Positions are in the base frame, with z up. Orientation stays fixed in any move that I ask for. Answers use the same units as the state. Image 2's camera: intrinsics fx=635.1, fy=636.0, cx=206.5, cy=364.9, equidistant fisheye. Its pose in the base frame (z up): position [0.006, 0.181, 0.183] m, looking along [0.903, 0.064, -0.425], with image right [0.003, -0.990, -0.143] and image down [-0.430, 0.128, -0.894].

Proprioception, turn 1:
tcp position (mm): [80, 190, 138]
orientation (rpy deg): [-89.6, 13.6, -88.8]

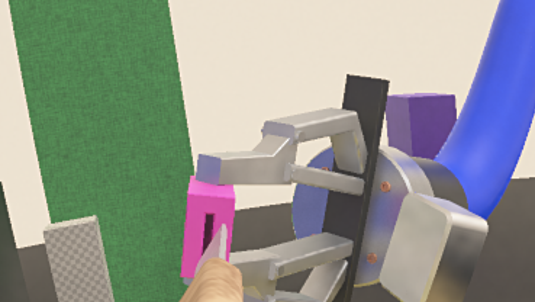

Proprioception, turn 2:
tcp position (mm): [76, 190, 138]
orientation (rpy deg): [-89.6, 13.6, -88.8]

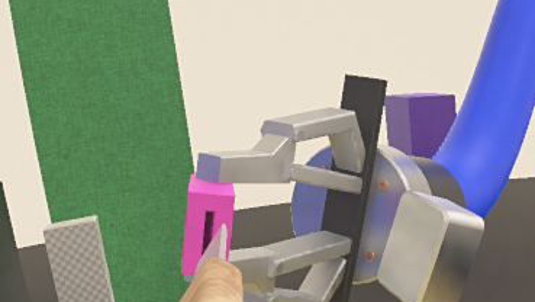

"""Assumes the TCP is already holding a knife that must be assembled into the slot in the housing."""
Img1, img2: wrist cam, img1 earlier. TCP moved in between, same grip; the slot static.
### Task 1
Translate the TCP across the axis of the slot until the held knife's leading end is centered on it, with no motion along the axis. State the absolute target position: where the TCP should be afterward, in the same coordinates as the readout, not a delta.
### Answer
[76, 192, 137]
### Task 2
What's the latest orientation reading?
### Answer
[-89.6, 13.6, -88.8]
